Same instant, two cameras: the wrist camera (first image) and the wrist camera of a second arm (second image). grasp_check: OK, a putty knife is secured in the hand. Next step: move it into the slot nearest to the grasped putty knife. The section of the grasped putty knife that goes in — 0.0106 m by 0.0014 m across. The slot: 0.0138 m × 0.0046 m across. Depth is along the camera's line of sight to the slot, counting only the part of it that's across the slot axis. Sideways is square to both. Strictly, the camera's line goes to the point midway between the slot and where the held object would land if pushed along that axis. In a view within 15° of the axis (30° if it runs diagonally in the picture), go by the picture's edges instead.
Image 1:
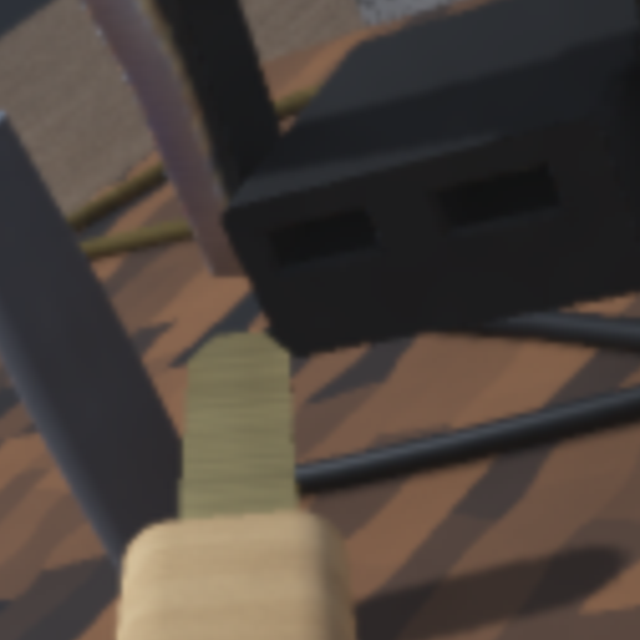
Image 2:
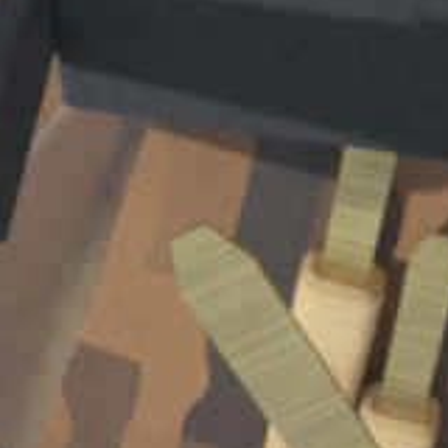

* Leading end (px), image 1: [239, 336]
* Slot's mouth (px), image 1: [319, 242]
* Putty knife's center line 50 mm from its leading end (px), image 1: [238, 543]
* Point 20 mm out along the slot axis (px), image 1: [248, 340]
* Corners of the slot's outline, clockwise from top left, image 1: [262, 236], [362, 212], [377, 248], [279, 270]
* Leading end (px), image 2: [187, 230]
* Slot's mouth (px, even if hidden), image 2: [174, 80]
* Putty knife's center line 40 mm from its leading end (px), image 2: [324, 431]
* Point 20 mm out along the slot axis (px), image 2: [180, 199]
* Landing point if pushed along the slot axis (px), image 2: [180, 94]
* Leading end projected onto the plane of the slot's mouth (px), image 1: [322, 223]
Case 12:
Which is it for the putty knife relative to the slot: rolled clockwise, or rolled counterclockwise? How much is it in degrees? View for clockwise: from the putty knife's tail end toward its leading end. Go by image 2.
Clockwise, 18.9 deg
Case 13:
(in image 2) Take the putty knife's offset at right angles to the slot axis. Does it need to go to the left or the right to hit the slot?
left
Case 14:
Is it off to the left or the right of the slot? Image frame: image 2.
right
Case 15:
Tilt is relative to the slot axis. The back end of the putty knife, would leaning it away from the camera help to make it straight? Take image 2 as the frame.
Yes
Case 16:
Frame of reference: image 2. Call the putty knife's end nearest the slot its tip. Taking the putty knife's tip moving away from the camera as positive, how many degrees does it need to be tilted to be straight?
-12.4°
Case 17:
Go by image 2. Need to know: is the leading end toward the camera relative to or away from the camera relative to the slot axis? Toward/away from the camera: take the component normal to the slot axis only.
Toward
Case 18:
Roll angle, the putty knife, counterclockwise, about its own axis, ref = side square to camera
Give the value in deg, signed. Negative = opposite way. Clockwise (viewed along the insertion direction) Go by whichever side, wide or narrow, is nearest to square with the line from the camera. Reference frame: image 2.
+19.4
